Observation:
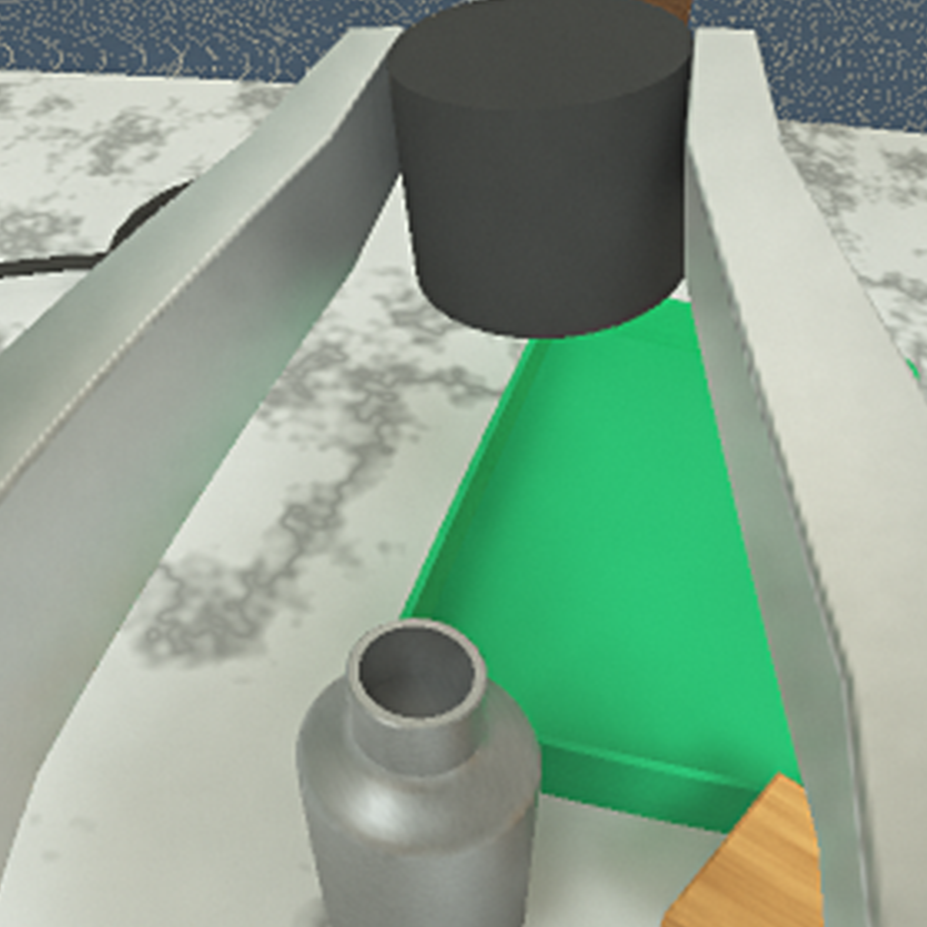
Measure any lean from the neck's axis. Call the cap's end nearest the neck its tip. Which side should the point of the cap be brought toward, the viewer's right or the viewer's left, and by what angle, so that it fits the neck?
The viewer's left, 11°
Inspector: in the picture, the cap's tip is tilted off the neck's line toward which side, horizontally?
Right
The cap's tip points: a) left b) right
b
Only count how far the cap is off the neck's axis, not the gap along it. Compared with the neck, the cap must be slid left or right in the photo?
Left
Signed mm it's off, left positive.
-15 mm
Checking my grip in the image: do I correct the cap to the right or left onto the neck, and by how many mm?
Left, 15 mm
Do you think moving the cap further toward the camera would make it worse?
Yes
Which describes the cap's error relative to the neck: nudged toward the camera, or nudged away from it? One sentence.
It's nudged toward the camera.
